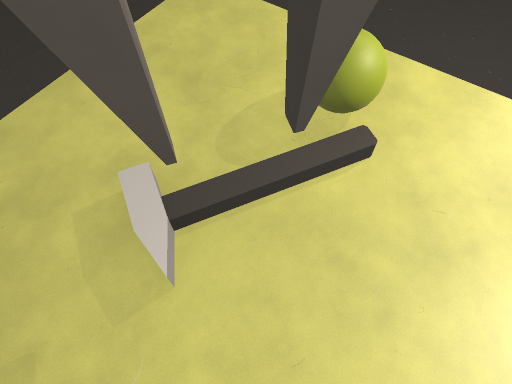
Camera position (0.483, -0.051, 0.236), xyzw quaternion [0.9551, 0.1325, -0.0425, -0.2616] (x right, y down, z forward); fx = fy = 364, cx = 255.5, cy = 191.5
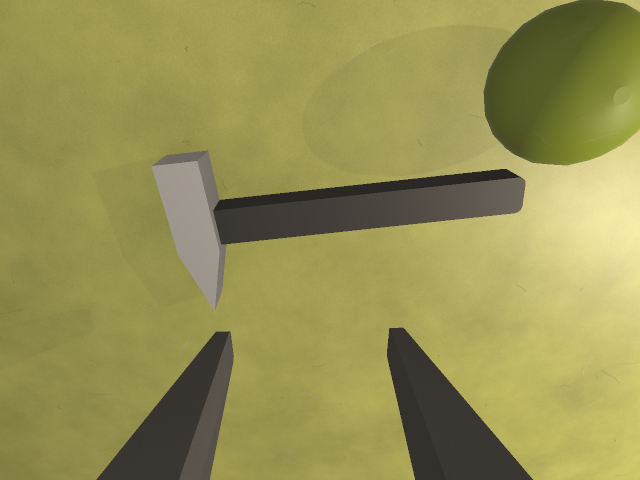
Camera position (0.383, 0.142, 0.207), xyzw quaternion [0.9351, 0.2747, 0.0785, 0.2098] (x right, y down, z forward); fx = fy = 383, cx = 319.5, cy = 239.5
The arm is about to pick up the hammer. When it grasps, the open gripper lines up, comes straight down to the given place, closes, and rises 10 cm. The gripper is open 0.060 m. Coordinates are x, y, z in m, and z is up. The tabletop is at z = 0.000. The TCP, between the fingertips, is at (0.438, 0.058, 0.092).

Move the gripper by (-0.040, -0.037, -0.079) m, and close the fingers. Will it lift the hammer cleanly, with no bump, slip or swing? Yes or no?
Yes
